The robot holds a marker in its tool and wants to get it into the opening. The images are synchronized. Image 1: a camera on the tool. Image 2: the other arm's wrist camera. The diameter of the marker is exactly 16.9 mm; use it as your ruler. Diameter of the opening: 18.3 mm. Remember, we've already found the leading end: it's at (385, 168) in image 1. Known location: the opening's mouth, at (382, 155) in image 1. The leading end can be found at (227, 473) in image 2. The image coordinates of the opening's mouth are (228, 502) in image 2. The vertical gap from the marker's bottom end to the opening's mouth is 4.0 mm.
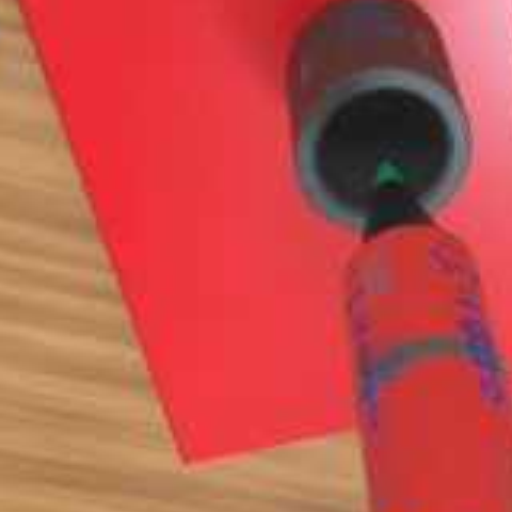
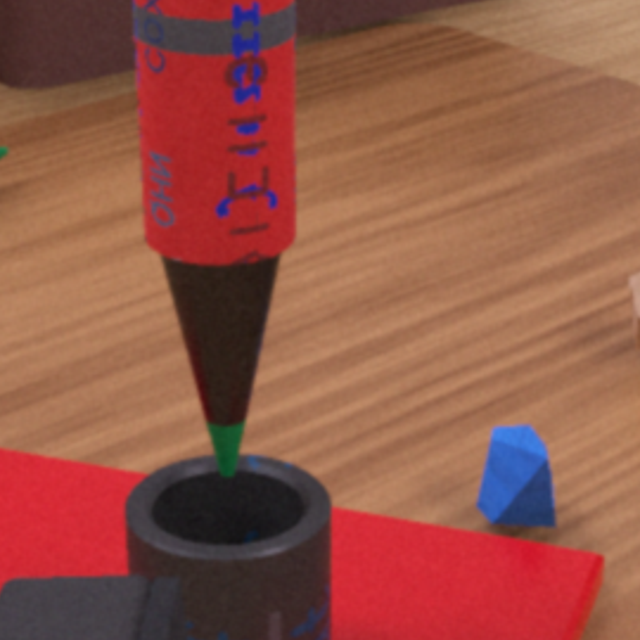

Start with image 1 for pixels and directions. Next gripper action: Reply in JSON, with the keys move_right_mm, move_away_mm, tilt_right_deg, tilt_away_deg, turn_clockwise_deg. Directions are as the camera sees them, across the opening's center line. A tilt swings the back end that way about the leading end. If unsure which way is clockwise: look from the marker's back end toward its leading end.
{"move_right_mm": 0.0, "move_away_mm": 0.0, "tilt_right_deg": 0, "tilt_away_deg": 0, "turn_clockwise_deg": 0}

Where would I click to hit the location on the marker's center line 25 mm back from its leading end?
(404, 263)

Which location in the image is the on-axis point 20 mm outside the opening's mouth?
(397, 226)

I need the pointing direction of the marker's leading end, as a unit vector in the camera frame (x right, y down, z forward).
[-0.01, -0.69, 0.73]

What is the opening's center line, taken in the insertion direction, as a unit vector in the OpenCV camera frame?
[-0.01, -0.69, 0.73]

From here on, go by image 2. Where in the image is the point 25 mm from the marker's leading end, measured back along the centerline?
(221, 281)

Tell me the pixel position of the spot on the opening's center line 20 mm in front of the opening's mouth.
(224, 352)

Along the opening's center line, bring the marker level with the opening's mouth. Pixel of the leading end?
(228, 502)

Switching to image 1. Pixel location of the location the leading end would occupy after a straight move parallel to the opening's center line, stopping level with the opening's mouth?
(382, 155)
